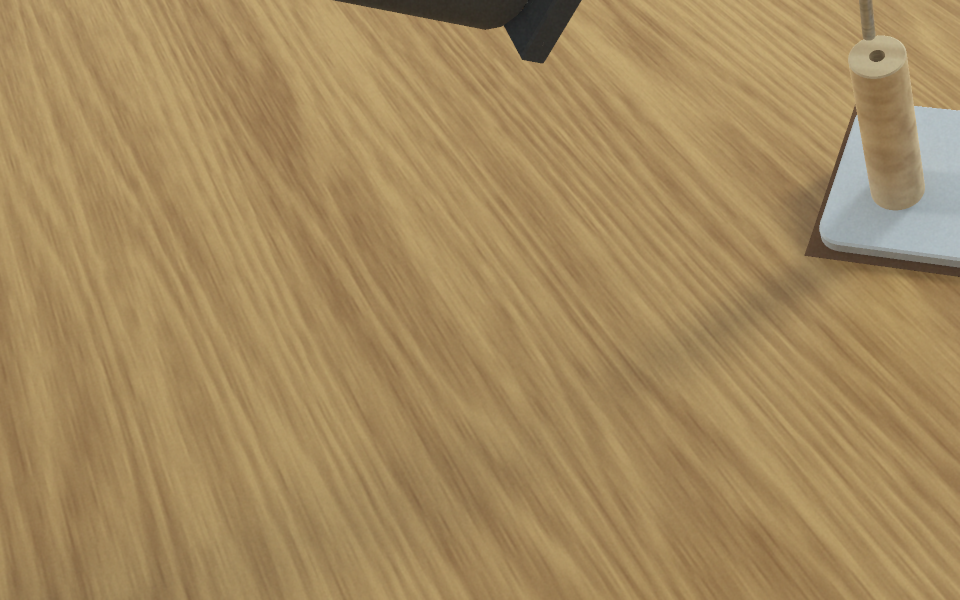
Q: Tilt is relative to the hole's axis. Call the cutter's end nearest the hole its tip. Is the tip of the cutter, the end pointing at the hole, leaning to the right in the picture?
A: No
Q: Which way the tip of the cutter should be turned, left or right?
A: It should be turned to the right.
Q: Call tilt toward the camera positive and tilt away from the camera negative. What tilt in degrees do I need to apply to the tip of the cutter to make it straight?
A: +5°
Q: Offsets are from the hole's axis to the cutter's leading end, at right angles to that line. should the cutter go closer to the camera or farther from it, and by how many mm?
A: closer to the camera, 2 mm
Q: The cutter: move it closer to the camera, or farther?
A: Closer
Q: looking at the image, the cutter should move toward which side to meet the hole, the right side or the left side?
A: the right side
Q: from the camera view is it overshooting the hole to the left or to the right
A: to the left
